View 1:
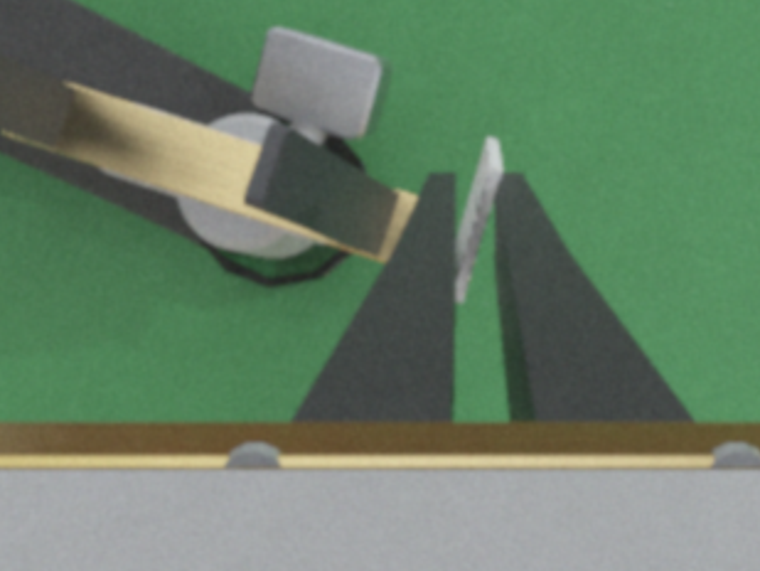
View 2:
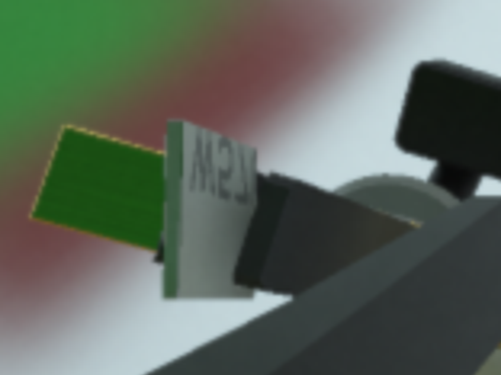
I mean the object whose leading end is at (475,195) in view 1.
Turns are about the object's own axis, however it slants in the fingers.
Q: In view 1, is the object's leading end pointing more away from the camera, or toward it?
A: away
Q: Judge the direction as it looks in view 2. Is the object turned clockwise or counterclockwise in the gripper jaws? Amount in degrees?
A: counterclockwise, 16°
